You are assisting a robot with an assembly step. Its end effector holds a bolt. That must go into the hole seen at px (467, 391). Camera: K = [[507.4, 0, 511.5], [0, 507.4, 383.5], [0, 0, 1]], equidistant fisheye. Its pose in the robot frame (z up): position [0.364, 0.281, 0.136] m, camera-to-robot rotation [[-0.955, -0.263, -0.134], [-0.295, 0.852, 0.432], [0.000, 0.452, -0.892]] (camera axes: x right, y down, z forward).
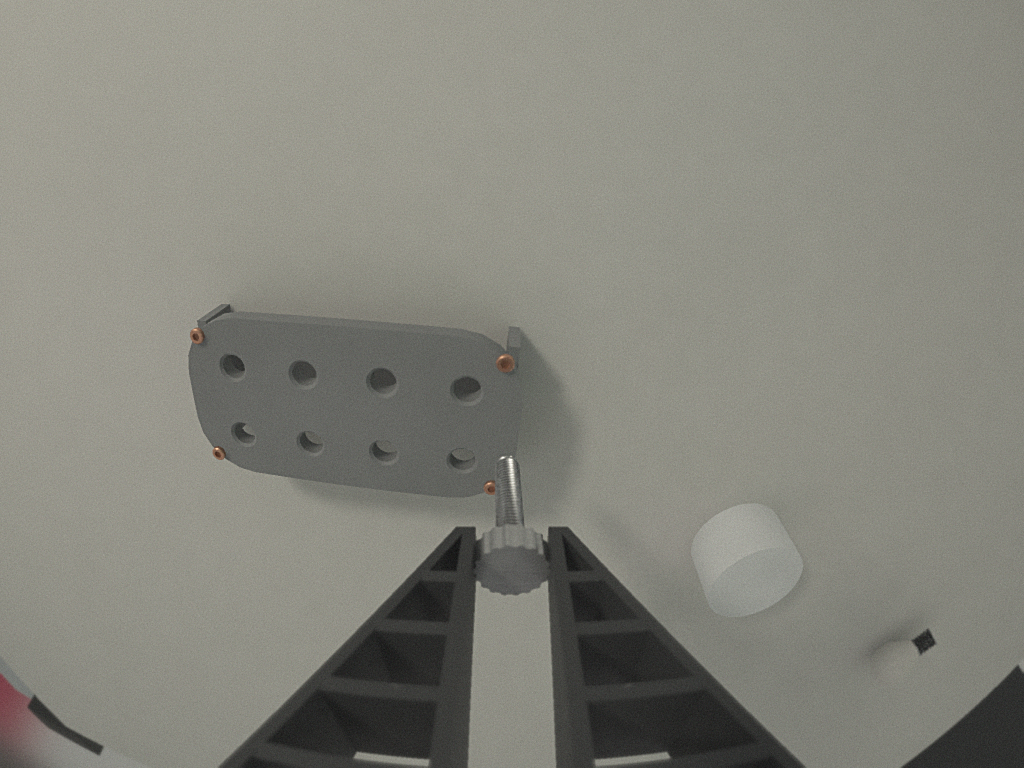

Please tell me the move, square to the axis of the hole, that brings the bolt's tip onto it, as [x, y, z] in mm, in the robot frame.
[13.5, -9.8, 0.0]
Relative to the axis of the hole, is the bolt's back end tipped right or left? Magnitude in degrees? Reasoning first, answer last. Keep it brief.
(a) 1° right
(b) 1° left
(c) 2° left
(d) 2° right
Leading end at (507, 465)
30 mm back along its center line: (511, 556)
If it were straight, that would be at (506, 556)
The difference has a component of 5.5 px right
At about 5.22 px/mm, that's 5.5 / 5.22 = 1.1 mm
Its back end leans asin(1.1 / 30) = 2° that way, so its leading end points left
=> d
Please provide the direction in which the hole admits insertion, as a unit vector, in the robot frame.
[0.00, 0.00, -1.00]
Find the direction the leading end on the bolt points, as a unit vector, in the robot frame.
[0.03, 0.01, -1.00]
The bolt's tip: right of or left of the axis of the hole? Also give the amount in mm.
11.2 mm right
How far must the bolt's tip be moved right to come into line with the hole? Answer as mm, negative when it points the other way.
-11.2
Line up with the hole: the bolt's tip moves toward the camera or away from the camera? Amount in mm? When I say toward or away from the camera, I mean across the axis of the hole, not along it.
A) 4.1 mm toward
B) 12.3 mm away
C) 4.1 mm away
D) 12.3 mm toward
D
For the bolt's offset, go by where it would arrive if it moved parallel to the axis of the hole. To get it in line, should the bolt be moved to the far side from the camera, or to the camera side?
To the camera side, 12.3 mm.
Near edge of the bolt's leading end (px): (508, 455)
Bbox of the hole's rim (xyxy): [453, 378, 481, 403]
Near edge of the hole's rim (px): (467, 378)
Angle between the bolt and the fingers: 2°
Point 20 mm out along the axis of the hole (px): (459, 434)
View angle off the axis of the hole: 28°
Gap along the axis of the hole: 12.8 mm
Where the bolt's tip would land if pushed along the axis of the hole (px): (507, 436)
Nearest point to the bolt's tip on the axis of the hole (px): (462, 417)
